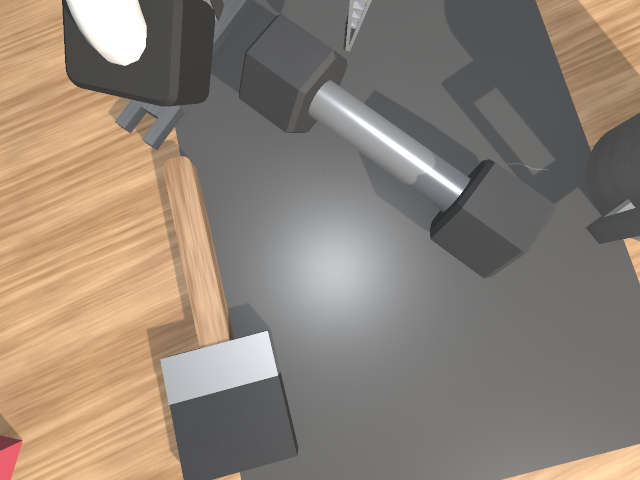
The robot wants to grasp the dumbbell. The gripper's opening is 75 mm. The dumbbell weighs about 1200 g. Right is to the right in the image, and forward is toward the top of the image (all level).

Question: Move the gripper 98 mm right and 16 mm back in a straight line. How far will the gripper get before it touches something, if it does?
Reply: About 34 mm
